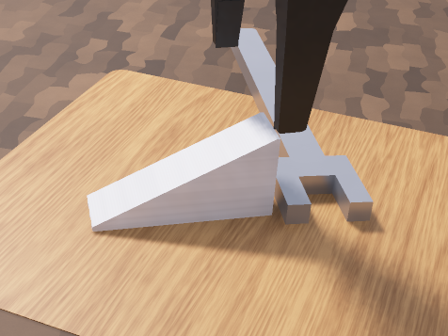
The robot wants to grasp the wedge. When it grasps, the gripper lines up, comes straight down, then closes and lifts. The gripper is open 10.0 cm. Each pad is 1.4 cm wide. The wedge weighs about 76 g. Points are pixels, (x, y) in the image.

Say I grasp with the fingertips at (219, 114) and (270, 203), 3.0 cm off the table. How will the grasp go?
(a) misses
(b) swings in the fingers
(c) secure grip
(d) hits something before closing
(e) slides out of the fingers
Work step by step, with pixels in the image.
Way in: clear.
The fingers overlap it by 1.6 cm from their tips.
Width at the pads: 3.0 cm
Once gripped, the pads press on it head-on.
Weight: about 76 g
Center of mass: (205, 180), 2.1 cm horizontally from the middle of where it's gripped
The pads can hold that.
Answer: c
